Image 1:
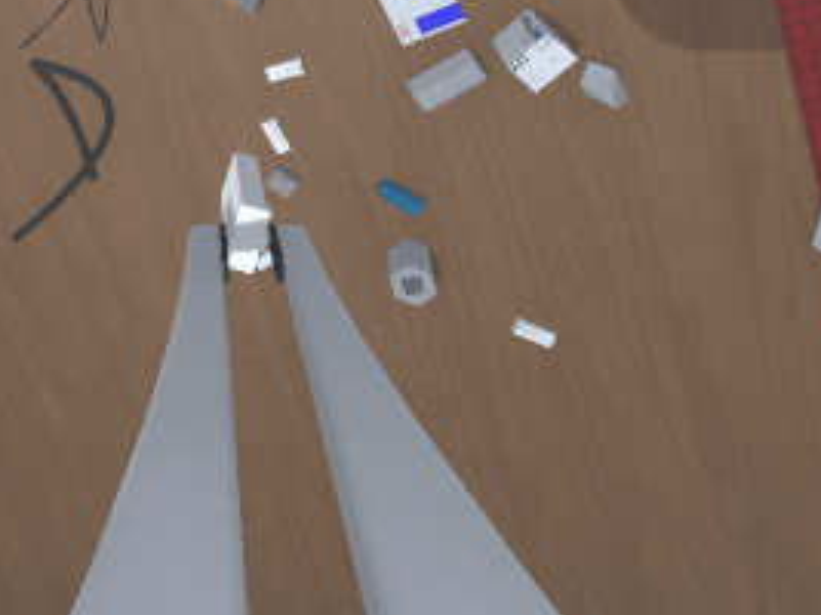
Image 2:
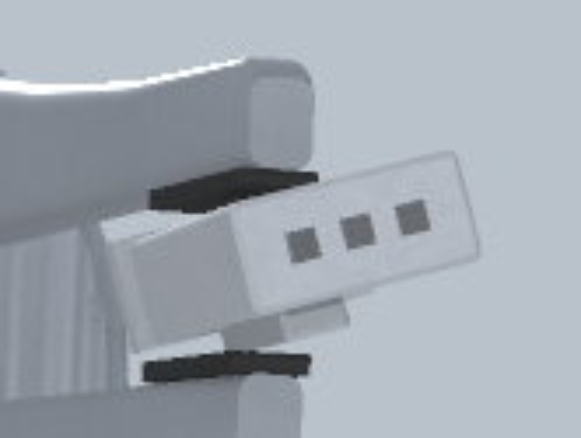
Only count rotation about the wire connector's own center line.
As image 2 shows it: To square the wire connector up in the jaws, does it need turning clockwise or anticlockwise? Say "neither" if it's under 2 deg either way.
clockwise
